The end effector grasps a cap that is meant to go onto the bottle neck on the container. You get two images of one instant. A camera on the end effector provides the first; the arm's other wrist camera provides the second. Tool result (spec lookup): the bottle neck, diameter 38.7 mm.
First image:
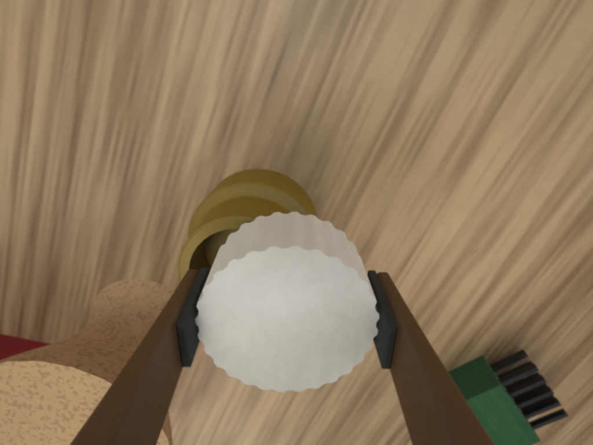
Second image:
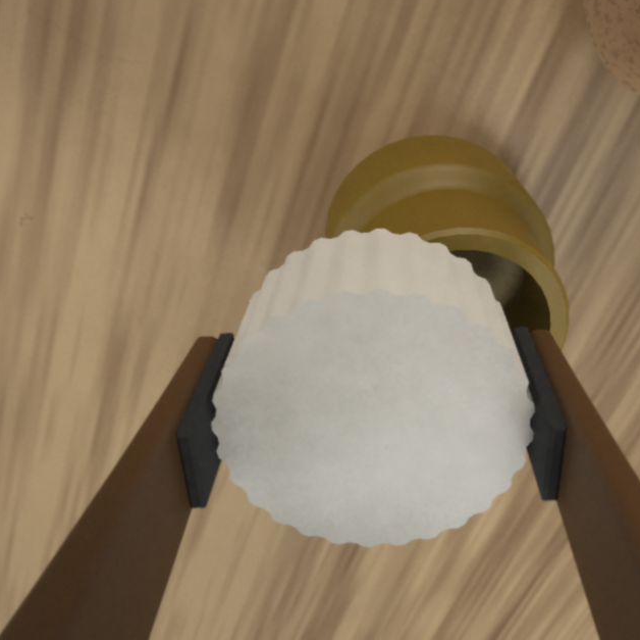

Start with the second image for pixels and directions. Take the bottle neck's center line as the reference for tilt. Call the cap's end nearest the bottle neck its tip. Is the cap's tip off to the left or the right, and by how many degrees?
The right, 3°
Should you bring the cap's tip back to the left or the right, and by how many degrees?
The left, 3°
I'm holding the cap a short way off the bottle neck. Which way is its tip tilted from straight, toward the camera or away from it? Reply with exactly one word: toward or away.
away
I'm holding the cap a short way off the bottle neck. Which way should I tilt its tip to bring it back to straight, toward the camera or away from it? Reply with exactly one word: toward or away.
toward
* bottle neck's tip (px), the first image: x=241, y=277
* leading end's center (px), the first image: x=288, y=281
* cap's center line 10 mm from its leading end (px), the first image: x=288, y=302
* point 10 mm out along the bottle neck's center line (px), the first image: x=234, y=296
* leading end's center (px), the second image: x=375, y=351
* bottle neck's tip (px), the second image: x=458, y=334
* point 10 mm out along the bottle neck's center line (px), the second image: x=468, y=370
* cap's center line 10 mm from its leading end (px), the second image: x=374, y=389
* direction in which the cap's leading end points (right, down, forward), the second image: [-0.01, -0.41, 0.91]
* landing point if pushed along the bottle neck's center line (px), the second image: x=374, y=343
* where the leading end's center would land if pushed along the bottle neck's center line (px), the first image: x=288, y=276
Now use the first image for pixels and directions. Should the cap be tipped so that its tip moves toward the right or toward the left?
Its tip should move toward the right.
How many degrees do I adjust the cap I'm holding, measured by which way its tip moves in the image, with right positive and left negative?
4°
